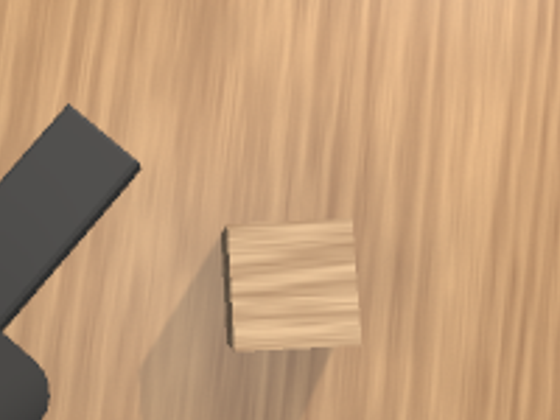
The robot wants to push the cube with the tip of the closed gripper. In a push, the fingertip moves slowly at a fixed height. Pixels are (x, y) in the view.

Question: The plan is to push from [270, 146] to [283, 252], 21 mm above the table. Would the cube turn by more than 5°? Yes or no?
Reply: No
